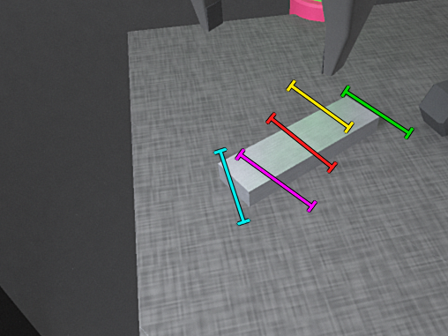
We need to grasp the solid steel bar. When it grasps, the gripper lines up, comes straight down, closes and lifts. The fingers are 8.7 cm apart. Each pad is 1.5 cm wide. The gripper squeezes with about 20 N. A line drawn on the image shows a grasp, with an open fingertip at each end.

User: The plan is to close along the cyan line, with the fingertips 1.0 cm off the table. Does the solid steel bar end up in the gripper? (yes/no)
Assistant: no
